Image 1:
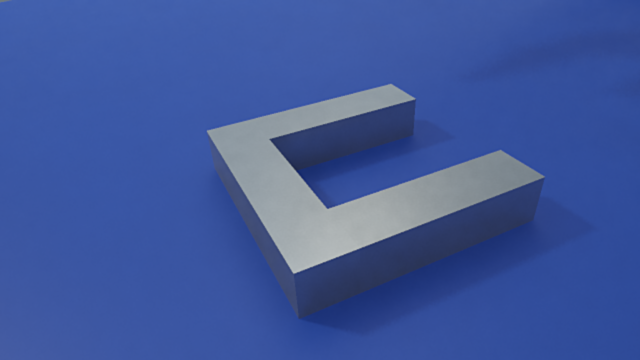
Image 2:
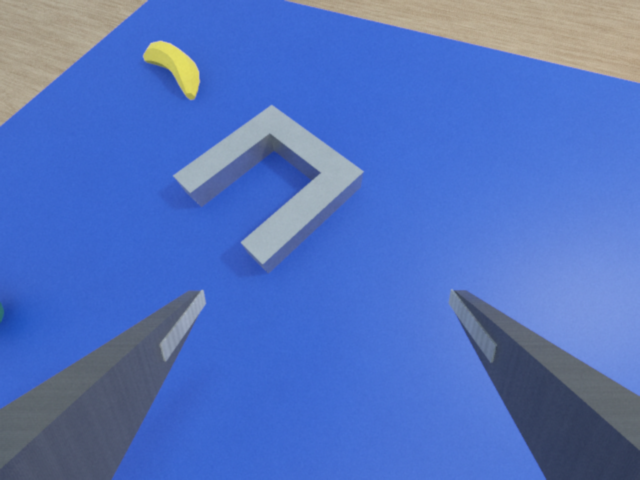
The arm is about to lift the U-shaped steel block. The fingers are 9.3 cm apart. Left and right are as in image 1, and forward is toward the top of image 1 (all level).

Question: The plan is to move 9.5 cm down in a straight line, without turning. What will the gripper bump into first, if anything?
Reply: Nothing
